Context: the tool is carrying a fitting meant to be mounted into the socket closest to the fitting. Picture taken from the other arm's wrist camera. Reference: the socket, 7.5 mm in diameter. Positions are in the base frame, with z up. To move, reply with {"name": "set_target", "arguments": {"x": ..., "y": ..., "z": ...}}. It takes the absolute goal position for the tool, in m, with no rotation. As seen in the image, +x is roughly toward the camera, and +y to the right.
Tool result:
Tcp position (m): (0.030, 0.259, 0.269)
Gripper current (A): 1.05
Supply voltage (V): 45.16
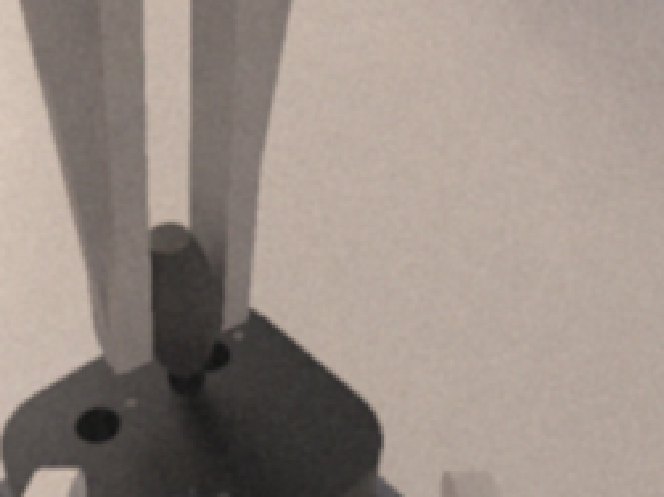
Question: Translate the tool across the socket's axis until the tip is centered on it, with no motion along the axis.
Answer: {"name": "set_target", "arguments": {"x": 0.023, "y": 0.263, "z": 0.269}}
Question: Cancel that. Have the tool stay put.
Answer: {"name": "set_target", "arguments": {"x": 0.030, "y": 0.259, "z": 0.269}}
